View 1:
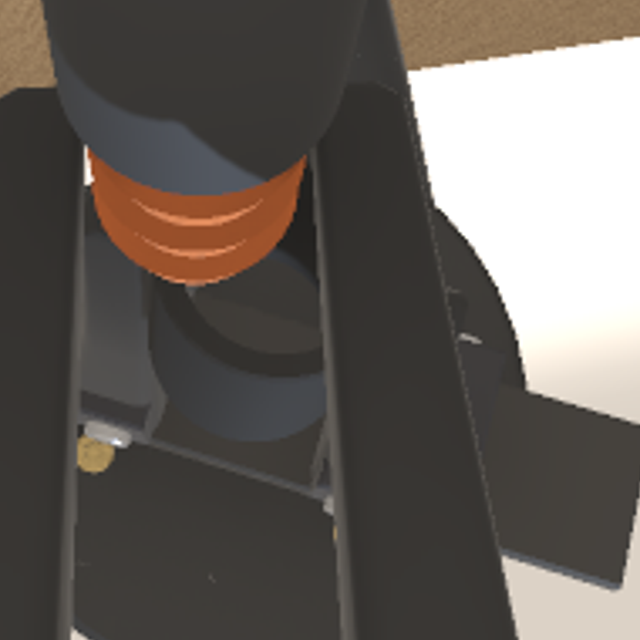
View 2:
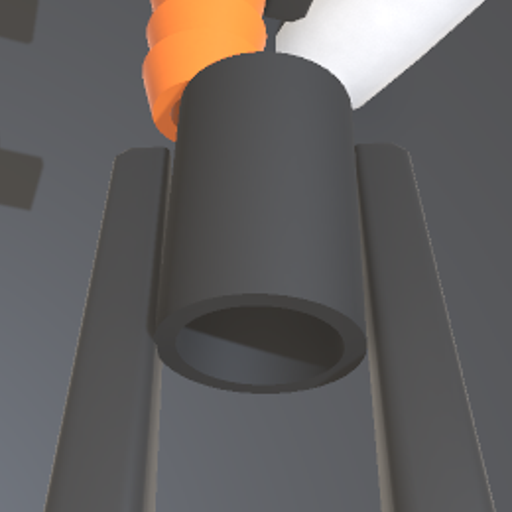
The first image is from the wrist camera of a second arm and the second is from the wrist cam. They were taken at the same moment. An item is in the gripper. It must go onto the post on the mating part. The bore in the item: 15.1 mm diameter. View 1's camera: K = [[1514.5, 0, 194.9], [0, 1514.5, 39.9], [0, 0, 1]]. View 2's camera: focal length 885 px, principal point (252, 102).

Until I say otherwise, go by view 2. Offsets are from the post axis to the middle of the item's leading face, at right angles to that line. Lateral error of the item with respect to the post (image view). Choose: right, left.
Right
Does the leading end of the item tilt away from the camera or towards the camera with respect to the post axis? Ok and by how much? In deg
Towards, 1°
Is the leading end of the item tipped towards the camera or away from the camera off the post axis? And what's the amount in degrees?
Towards, 1°
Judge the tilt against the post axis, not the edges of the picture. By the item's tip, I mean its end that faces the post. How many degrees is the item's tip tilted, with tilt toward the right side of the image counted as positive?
2°
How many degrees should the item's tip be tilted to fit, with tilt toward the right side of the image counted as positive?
-2°
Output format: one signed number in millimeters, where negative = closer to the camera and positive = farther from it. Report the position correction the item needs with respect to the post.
1.4
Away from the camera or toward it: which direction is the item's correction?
Away from the camera.
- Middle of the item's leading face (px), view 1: (279, 253)
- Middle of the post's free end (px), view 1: (194, 210)
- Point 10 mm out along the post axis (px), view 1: (193, 250)
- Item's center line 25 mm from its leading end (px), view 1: (254, 327)
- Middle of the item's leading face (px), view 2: (265, 110)
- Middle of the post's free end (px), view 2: (203, 115)
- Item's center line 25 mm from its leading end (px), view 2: (260, 313)
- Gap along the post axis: 0.5 mm
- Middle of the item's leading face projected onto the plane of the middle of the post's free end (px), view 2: (265, 107)
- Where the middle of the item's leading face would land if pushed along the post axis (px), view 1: (280, 251)
